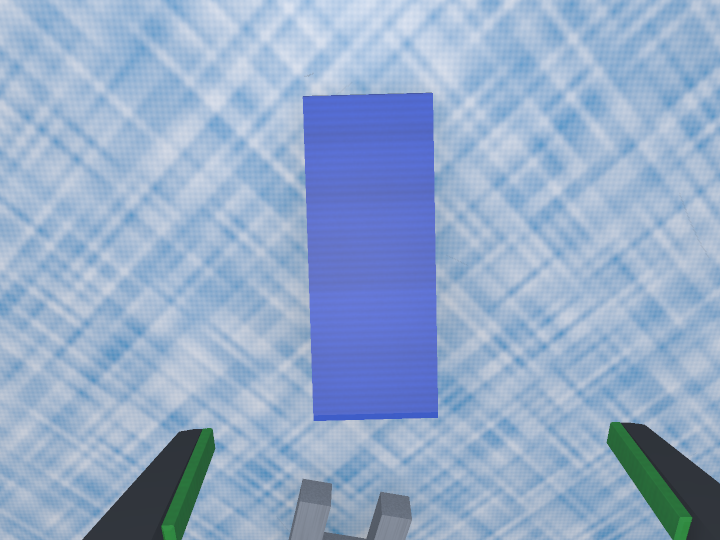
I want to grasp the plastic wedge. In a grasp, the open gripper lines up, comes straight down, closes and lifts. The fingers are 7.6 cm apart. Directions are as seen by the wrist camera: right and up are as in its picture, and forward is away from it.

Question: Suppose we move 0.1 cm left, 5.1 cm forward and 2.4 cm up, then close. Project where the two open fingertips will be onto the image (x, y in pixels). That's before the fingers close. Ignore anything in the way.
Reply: [260, 297] and [519, 293]

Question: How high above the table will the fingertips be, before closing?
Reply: 1.6 cm

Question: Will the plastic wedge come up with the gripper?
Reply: Yes.
